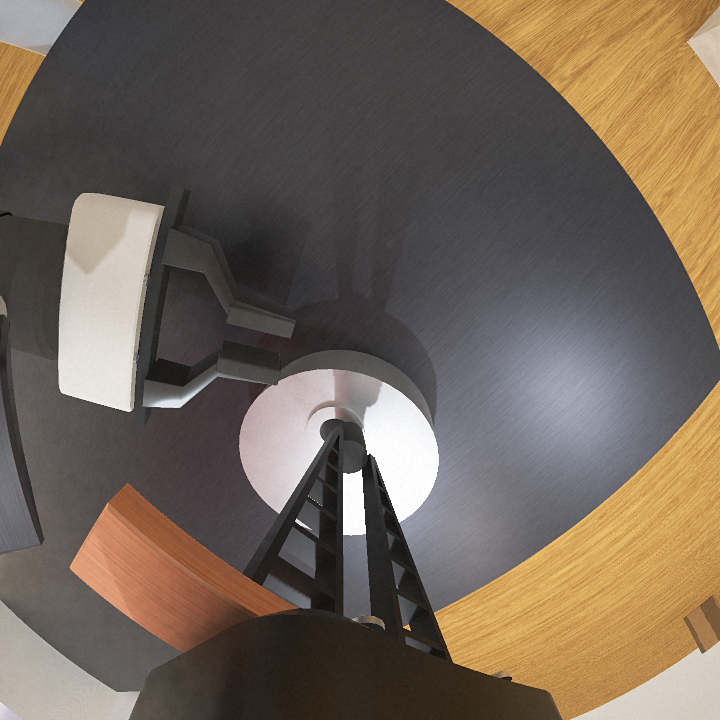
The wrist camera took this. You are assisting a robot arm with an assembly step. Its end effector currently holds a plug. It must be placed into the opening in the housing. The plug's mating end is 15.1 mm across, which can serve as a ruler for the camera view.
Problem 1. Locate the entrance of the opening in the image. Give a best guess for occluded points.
[335, 432]

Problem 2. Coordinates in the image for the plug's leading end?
[349, 434]

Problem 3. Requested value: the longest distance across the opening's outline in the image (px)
32

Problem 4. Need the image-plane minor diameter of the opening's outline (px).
27

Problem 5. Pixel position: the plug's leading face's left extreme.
[335, 431]

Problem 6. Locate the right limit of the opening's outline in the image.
[351, 436]

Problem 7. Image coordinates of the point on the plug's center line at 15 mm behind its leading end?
[348, 449]

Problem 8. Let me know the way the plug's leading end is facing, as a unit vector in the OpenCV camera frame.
[-0.02, -0.23, 0.97]

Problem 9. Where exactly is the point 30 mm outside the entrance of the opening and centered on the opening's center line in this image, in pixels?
[325, 468]

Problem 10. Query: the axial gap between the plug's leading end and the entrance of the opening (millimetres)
3.3

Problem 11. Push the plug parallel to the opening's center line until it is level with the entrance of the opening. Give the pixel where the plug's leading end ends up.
[349, 431]

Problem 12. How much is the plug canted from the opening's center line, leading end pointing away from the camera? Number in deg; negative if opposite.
6

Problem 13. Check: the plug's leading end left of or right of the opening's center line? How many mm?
6.5 mm right

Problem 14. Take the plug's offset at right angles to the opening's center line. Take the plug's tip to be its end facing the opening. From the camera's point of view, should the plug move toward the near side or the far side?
Toward the far side.

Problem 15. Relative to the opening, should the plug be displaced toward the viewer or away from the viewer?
Away from the viewer

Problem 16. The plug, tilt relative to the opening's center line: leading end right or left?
Left
